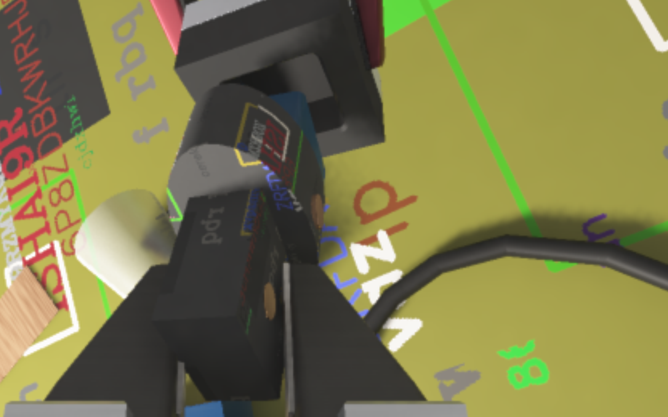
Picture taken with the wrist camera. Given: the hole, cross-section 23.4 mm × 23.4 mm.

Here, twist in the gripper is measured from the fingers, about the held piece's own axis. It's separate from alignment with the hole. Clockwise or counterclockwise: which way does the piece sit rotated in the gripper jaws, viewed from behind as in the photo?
Counterclockwise
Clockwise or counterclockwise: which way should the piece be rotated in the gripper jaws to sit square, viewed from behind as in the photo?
Clockwise
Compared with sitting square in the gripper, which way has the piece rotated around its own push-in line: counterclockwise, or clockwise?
It has rotated counterclockwise, by 18 degrees.
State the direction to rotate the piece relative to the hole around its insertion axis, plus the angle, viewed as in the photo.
counterclockwise, 6°
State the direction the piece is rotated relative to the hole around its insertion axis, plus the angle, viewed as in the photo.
clockwise, 6°
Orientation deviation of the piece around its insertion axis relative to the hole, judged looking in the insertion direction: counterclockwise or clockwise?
clockwise
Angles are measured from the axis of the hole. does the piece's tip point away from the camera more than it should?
yes
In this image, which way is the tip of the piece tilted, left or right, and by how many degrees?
Right, 5 degrees
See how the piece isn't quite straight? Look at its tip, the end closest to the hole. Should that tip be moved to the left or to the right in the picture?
Left
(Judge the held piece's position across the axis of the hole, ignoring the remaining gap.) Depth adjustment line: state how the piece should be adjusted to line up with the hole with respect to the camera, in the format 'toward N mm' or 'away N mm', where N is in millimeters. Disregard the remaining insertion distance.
away 3 mm
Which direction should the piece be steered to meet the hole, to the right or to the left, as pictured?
It should be steered to the right.
